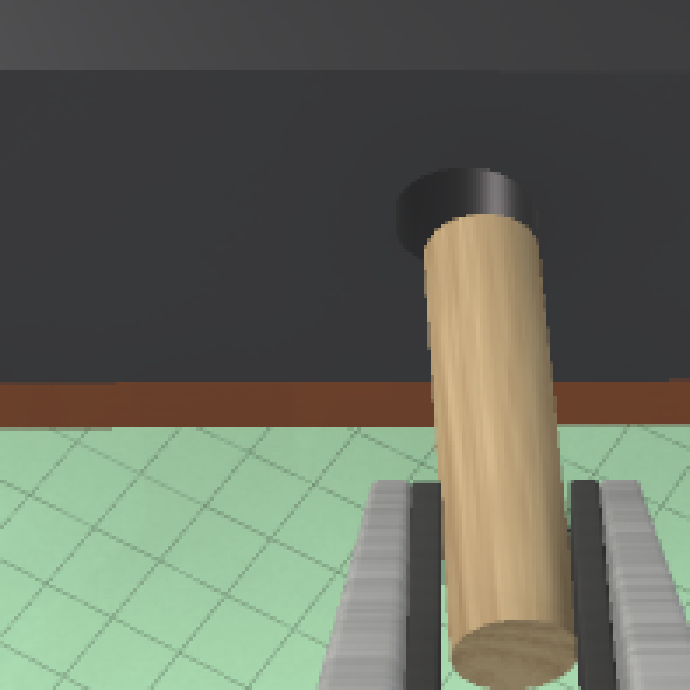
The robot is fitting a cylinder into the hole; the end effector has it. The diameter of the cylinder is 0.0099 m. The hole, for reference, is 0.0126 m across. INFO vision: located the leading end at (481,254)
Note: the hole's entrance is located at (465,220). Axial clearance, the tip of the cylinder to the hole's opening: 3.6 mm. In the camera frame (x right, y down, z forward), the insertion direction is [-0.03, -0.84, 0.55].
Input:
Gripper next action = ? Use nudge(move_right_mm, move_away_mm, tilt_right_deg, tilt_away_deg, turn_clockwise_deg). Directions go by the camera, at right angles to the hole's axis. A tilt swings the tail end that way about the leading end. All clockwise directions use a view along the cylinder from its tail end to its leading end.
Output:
nudge(-1.4, -0.4, -3, 0, 0)
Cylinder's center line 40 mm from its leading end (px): (514,644)
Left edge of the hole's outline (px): (391,220)
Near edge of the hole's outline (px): (464,167)
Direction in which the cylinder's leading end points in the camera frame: [-0.09, -0.84, 0.54]
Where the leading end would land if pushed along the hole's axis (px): (481,223)
